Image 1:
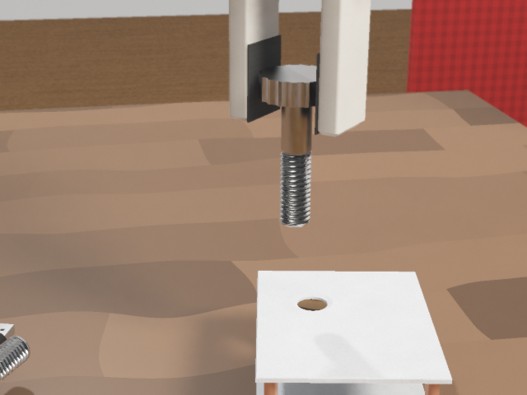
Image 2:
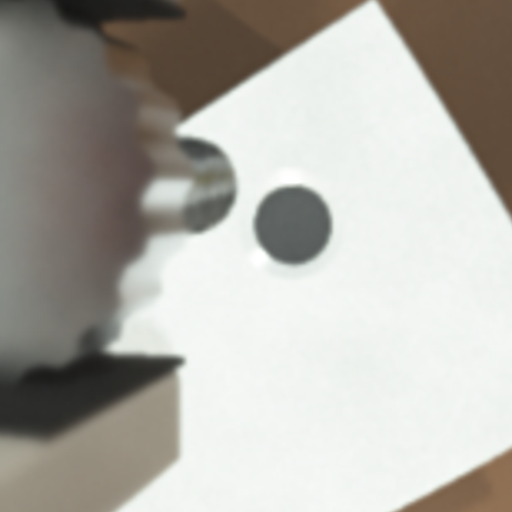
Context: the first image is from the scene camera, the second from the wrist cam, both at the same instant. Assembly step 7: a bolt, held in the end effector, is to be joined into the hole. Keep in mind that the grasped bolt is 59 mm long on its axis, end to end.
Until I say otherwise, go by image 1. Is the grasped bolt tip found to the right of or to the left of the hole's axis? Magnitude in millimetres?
8 mm left
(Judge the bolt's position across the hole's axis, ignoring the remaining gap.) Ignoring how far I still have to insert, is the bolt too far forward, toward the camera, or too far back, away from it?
It's too far forward.
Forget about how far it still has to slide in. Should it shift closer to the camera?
No
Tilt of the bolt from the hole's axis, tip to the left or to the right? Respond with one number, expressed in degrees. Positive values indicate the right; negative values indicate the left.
0
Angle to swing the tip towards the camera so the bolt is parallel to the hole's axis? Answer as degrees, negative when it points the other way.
0
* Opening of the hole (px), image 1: (312, 301)
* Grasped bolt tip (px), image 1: (294, 221)
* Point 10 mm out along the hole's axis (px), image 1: (312, 279)
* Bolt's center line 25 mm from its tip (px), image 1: (296, 161)
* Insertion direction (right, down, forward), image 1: [0.00, 0.93, 0.36]
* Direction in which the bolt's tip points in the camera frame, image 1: [0.00, 0.93, 0.36]
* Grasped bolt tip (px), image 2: (192, 186)
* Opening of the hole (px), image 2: (291, 225)
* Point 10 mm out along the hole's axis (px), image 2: (278, 227)
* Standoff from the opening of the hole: 36 mm
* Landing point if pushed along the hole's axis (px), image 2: (256, 186)
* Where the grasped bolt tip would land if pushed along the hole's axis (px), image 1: (293, 303)
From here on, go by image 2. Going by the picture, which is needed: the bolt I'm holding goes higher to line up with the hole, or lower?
lower
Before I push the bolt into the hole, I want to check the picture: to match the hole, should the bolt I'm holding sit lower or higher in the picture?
lower
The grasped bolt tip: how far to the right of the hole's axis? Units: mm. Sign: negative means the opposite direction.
-5
